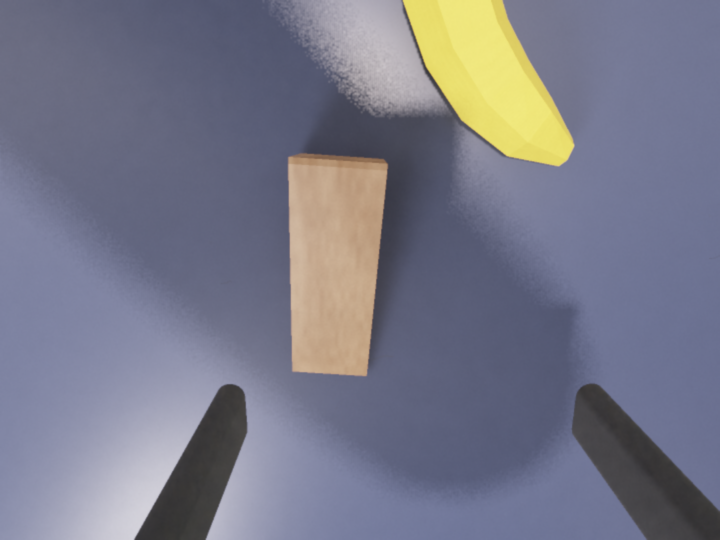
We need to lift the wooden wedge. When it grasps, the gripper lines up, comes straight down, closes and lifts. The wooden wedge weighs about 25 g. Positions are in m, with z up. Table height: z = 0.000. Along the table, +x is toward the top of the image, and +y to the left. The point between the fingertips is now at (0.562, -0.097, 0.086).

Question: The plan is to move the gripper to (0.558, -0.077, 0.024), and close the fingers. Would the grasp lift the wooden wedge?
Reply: No

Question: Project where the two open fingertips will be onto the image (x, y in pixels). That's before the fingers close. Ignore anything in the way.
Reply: (228, 320) and (433, 319)
